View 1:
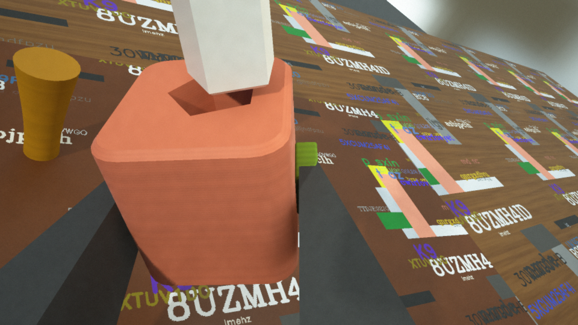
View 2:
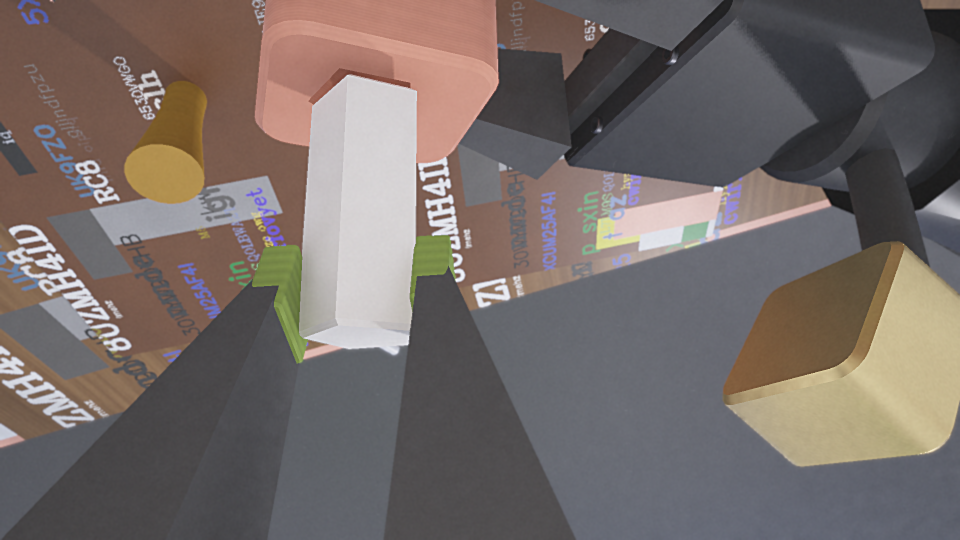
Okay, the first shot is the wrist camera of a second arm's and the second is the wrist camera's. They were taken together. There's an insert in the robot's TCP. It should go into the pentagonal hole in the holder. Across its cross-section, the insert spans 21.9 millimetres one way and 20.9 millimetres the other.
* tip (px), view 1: [234, 75]
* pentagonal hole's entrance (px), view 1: [214, 91]
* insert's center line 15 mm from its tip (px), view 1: [224, 13]
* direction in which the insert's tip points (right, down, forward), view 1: [0.05, 0.77, 0.63]
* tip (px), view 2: [370, 104]
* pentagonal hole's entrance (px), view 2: [365, 101]
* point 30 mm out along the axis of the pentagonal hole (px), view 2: [360, 232]
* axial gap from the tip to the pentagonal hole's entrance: 4.0 mm
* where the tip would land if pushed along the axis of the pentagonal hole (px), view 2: [371, 87]
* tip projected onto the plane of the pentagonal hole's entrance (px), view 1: [236, 90]
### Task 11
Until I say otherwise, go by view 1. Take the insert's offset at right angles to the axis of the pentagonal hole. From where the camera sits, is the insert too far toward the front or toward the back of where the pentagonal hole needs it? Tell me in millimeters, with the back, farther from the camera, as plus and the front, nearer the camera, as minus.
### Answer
-1.2 mm
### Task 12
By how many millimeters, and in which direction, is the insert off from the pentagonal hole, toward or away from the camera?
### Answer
1.2 mm toward the camera
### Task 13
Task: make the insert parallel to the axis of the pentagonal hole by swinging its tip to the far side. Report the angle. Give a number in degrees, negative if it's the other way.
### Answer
0
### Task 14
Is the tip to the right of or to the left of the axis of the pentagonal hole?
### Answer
right
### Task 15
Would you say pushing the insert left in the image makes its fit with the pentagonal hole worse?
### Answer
No
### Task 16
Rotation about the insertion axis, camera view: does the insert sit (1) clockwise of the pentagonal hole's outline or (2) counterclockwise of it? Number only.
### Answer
1
